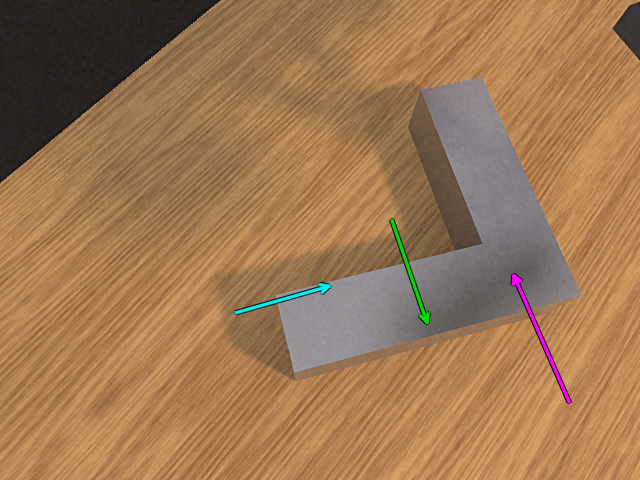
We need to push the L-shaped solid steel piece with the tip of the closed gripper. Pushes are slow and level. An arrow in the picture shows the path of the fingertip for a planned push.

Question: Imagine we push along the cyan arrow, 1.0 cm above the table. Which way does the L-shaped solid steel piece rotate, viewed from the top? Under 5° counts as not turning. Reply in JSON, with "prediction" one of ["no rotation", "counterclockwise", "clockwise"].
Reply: {"prediction": "no rotation"}

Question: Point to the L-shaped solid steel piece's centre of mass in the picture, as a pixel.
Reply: (442, 248)
